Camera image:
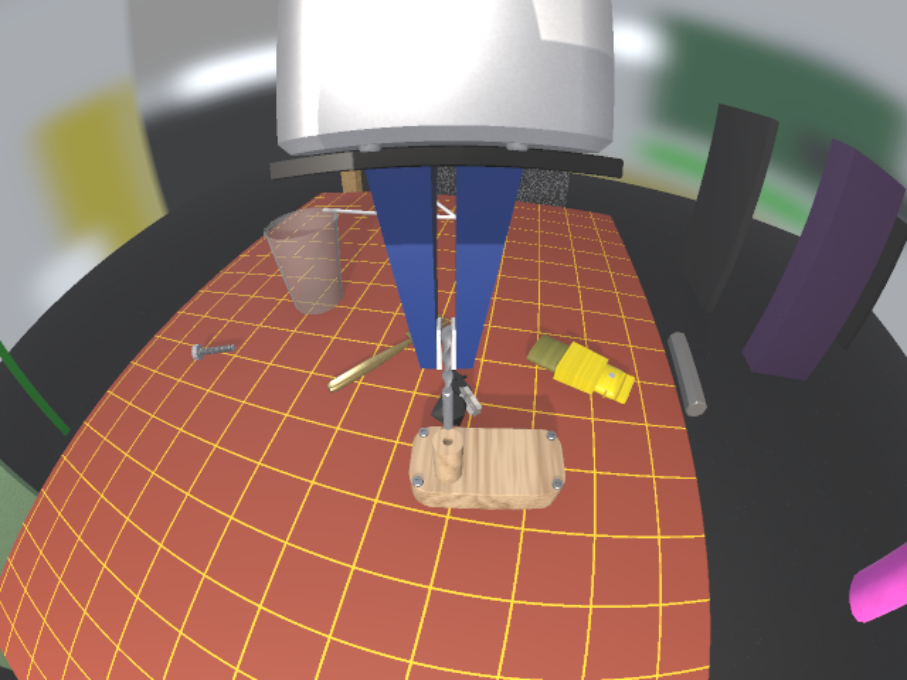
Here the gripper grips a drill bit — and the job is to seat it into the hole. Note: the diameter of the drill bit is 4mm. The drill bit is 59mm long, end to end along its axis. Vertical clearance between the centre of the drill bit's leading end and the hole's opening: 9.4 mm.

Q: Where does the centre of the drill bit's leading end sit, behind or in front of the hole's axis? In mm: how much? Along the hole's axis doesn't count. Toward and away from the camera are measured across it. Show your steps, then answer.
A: Lower end at [448, 426], hole at [447, 441]
Gap along the axis ≈ 9.4 mm
Pushed straight in, it lands at [448, 437]
Its miss has a component of 3.5 px away from the viewer
Scale that way ≈ 1.83 px/mm
Offset = 3.5 / 1.83 = 1.9 mm
=> behind, 1.9 mm

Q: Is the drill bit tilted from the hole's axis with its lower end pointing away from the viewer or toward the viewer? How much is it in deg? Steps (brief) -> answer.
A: If it were straight, the drill bit would be seen about 34° from end-on
It's seen about 31° from end-on
Its top leans 34 - 31 = 3° toward the viewer, so its lower end points away from the viewer
=> away, 3 degrees
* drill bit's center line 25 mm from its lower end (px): [447, 392]
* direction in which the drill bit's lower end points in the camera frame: [0.00, 0.71, 0.71]
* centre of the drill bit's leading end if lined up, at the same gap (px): [447, 430]
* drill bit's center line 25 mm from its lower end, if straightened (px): [447, 390]
